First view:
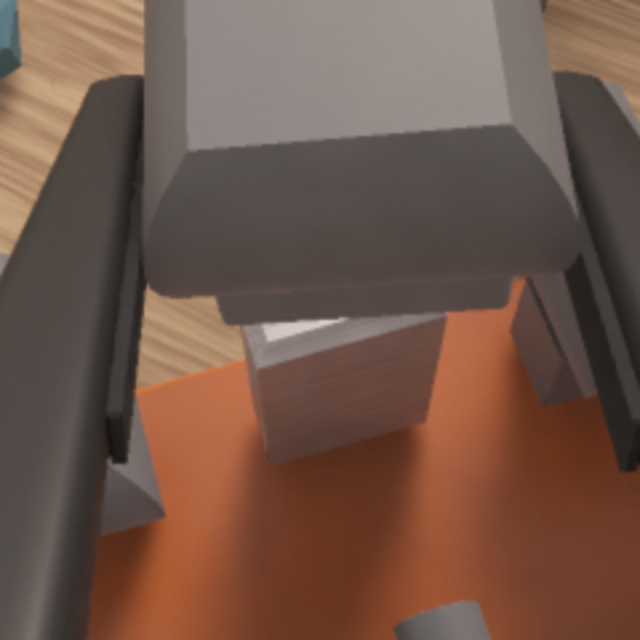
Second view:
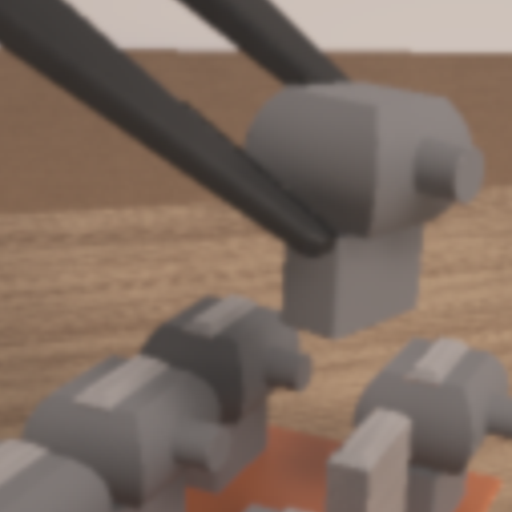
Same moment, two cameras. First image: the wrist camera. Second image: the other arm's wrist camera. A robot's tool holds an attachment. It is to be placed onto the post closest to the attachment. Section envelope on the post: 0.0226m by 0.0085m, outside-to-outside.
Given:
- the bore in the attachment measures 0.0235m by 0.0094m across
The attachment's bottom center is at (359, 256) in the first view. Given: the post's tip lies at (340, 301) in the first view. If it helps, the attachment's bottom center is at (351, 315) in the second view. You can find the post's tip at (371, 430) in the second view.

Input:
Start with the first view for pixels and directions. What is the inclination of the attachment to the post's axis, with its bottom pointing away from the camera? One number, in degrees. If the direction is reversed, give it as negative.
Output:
1.3
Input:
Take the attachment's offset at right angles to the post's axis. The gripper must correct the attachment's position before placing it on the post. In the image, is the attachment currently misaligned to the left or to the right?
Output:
To the right
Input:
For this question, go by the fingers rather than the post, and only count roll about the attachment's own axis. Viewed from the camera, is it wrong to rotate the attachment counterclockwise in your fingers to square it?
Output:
Yes
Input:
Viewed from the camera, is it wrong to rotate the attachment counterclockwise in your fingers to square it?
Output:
Yes
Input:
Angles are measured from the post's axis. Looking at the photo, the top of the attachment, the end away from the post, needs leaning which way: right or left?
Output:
right
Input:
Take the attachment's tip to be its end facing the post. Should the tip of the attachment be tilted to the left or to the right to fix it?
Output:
The tip should be tilted to the left.
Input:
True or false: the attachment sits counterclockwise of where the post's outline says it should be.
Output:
False.
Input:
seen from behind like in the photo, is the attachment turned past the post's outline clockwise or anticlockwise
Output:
clockwise
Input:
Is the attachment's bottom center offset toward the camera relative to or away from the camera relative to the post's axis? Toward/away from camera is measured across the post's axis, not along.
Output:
toward
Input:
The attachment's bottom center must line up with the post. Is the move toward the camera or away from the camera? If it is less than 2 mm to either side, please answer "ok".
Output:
away
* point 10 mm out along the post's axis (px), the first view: (341, 265)
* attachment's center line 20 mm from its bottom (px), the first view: (349, 159)
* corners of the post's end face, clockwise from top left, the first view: (256, 305), (412, 262), (426, 297), (267, 341)
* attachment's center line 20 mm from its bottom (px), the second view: (358, 211)
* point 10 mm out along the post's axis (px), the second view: (373, 384)
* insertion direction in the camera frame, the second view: [-0.09, 0.91, 0.40]
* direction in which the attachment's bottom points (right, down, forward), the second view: [-0.10, 0.93, 0.34]
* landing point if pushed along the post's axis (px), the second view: (346, 424)
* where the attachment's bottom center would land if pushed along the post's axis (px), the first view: (355, 343)
